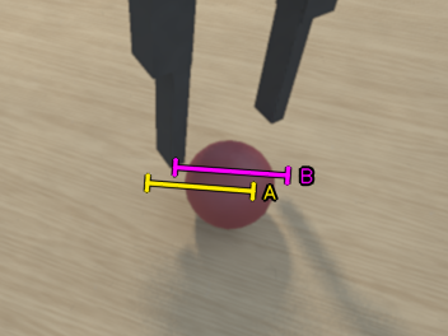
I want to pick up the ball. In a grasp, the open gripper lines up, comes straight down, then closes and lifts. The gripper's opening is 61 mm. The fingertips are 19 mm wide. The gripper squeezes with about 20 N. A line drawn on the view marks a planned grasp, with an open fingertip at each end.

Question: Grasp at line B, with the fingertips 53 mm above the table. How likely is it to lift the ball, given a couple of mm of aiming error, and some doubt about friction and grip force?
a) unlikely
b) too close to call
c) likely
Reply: a
